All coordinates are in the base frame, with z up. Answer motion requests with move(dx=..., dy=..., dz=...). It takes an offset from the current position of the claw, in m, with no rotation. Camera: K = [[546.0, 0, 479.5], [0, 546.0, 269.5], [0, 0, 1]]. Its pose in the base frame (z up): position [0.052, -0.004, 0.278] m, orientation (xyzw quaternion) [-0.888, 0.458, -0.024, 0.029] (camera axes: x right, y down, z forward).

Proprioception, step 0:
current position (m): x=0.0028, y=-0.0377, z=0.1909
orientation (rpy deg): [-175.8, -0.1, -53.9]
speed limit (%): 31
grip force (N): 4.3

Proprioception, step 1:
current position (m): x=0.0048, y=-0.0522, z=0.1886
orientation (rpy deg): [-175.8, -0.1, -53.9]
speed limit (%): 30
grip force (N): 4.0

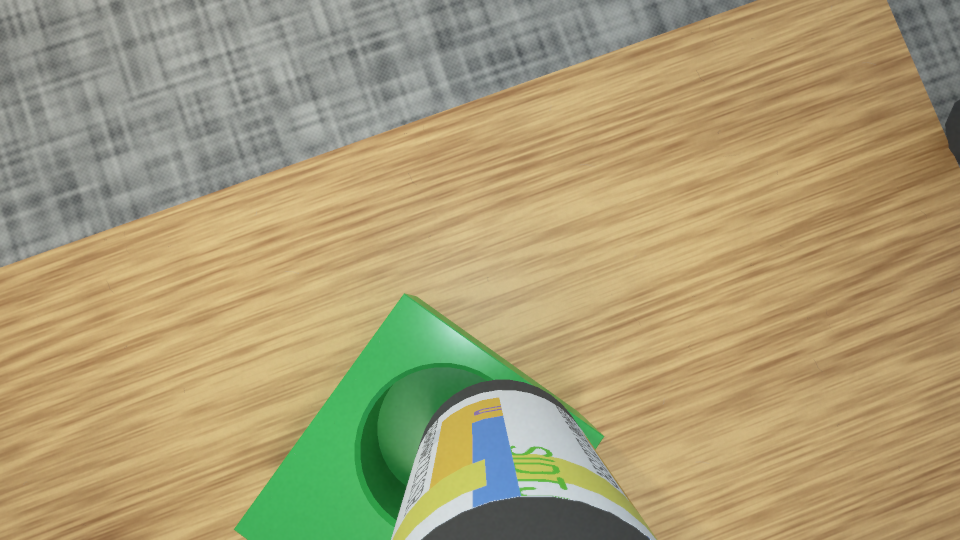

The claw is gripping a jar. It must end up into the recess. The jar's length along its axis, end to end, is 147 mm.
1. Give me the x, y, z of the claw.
x=0.0048, y=-0.0522, z=0.1886
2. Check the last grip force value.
4.0 N
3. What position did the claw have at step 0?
x=0.0028, y=-0.0377, z=0.1909
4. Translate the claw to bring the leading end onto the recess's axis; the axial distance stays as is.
move(dx=-0.0123, dy=0.0200, dz=0.0000)
